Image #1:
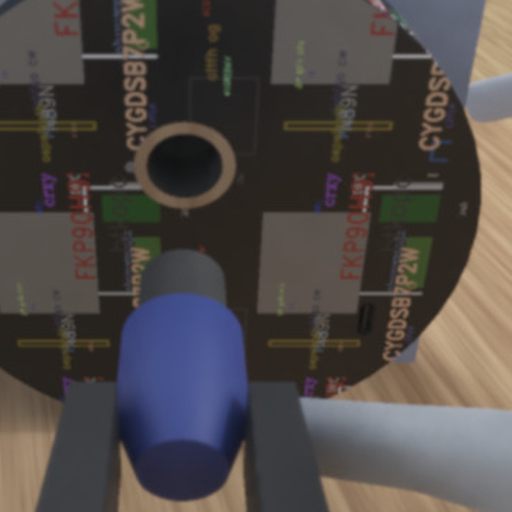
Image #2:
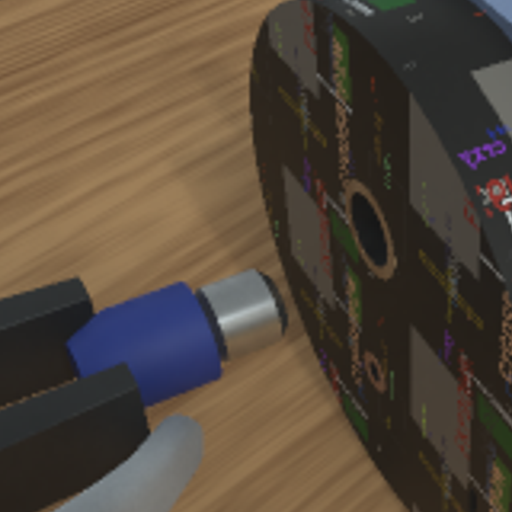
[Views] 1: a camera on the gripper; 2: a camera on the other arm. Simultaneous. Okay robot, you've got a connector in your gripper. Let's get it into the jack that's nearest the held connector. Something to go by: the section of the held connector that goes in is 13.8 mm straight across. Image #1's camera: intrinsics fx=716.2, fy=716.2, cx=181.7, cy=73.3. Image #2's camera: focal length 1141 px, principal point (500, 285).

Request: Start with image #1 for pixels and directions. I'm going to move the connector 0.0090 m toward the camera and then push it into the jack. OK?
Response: Yes. It's already straight, so go ahead.
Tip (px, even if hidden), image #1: (182, 274)
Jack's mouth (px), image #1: (184, 166)
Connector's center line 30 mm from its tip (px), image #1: (182, 436)
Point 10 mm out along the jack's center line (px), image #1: (184, 199)
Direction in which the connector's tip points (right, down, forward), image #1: [0.00, -0.44, 0.90]
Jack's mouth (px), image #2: (369, 230)
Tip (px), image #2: (276, 301)
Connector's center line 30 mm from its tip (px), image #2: (107, 365)
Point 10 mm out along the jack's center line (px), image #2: (317, 248)
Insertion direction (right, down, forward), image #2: [0.84, -0.34, 0.42]
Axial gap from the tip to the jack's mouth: 0.0184 m
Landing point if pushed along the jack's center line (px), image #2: (369, 265)
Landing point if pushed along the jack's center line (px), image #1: (182, 206)
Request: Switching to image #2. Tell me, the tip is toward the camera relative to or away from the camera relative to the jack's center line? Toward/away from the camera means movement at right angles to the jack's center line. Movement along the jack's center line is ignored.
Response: Away
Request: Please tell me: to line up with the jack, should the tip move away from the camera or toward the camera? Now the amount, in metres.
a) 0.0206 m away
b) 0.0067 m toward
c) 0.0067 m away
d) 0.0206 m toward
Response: b
